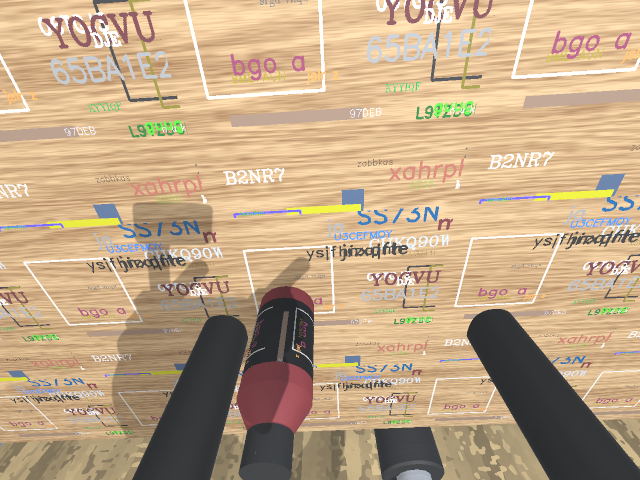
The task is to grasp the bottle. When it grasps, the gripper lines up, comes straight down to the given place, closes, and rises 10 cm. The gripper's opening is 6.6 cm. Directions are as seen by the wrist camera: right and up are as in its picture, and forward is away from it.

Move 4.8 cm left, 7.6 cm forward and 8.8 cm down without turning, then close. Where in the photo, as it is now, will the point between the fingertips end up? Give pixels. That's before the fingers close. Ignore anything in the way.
(255, 438)

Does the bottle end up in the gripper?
Yes

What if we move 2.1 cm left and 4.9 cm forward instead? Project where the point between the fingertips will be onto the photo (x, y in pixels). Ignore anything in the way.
(300, 295)

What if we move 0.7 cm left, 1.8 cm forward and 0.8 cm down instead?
(331, 333)
